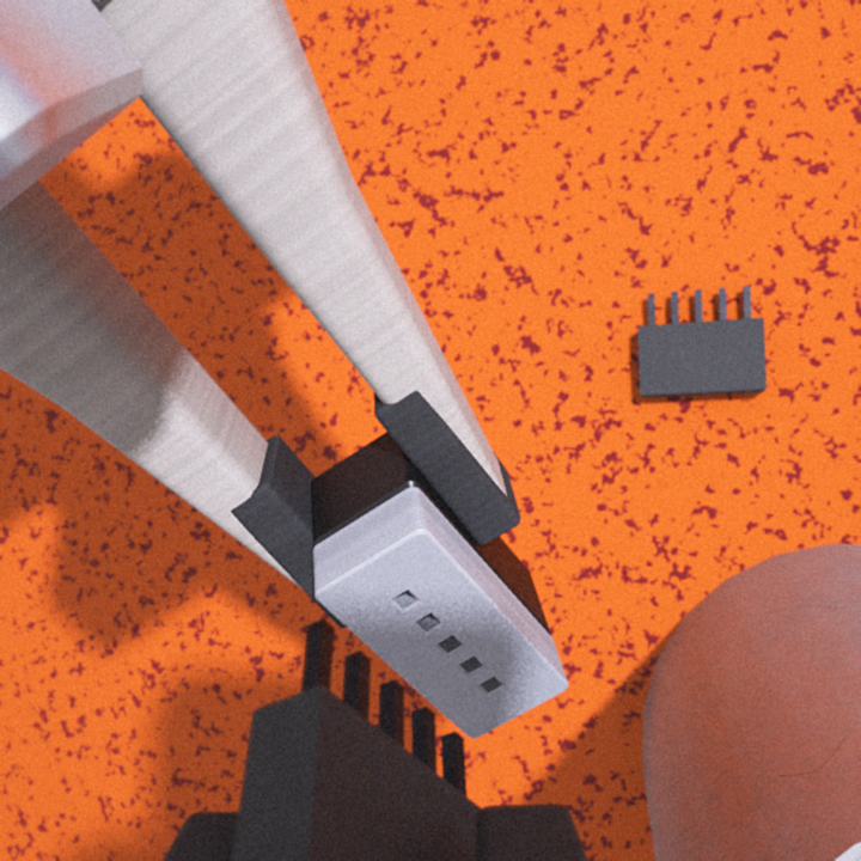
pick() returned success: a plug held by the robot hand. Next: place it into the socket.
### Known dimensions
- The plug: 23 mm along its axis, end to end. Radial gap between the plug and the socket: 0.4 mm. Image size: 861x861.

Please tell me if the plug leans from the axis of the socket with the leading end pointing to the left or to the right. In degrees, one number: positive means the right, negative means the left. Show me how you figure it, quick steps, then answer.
Leading end at (392, 686)
10 mm back along its center line: (390, 801)
If it were straight, that would be at (405, 789)
The difference has a component of 17.3 px to the left
At about 13.18 px/mm, that's 17.3 / 13.18 = 1.3 mm
Its tail end leans asin(1.3 / 10) = 7° that way, so its leading end points to the right
Answer: 7
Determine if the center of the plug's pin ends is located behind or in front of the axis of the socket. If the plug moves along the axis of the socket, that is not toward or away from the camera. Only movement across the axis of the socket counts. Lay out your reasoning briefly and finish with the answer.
Leading end at (392, 686), socket at (450, 645)
Gap along the axis ≈ 26.6 mm
Pushed straight in, it lands at (368, 497)
Its miss has a component of 160.3 px toward the viewer
Scale that way ≈ 6.24 px/mm
Offset = 160.3 / 6.24 = 25.7 mm
Answer: In front
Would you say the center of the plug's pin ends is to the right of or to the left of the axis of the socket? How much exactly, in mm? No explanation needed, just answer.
6.6 mm left
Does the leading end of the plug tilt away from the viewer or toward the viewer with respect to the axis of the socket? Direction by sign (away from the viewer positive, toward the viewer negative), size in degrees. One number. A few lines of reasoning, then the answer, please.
If it were straight, the plug would be seen about 49° from end-on
It's seen about 58° from end-on
Its tail end leans 58 - 49 = 9° away from the viewer, so its leading end points toward the viewer
Answer: -9
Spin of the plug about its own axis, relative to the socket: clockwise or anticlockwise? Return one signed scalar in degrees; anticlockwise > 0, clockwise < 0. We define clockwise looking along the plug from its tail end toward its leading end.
-1
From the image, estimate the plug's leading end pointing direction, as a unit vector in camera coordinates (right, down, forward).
[-0.02, -0.67, 0.74]
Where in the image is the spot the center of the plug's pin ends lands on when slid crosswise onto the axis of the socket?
(491, 840)
